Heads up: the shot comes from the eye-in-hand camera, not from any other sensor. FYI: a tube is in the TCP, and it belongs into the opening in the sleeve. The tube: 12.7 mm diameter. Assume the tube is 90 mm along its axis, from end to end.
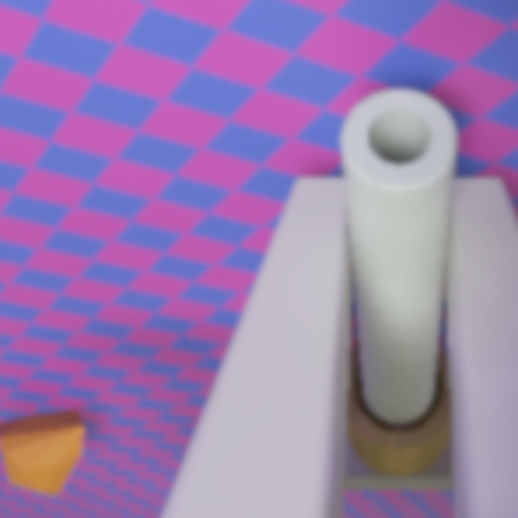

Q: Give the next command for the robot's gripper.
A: It's lined up and straight, so slide it straight in.
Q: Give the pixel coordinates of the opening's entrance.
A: (398, 385)
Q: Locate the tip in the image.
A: (398, 385)
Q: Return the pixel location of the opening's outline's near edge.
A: (398, 426)
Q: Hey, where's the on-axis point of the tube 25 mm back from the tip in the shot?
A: (398, 339)
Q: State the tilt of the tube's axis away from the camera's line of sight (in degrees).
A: 16.4
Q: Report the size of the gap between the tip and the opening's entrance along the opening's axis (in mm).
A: 0
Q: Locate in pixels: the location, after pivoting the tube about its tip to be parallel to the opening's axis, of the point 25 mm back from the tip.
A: (398, 340)
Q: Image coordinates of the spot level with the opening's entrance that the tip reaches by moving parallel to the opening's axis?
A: (398, 386)
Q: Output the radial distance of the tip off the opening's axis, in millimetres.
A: 0
